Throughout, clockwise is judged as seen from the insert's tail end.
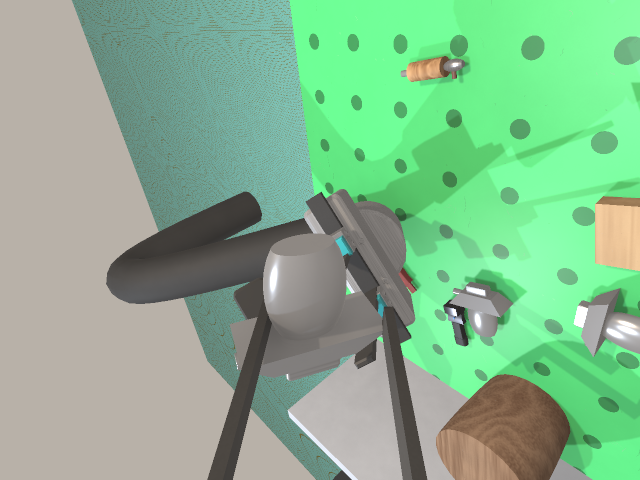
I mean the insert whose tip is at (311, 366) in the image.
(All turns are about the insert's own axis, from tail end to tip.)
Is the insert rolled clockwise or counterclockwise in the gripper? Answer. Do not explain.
counterclockwise
